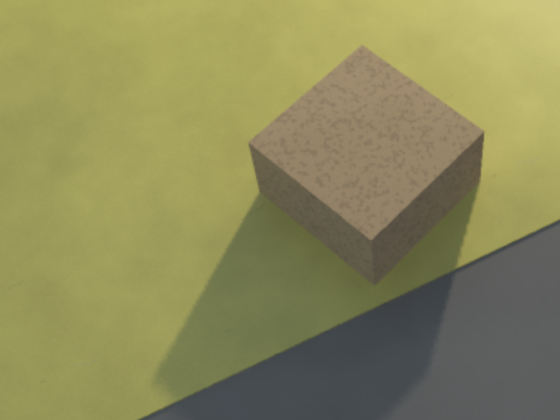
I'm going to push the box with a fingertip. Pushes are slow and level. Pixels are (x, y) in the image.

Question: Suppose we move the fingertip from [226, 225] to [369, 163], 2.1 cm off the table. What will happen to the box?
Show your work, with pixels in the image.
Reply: In the image, it goes mostly right.
The center of mass is at [368, 162].
The push's line passes through the center of mass.
Pushing right, through the center of mass, slides it with almost no turn.
Answer: It slides along with almost no turn.
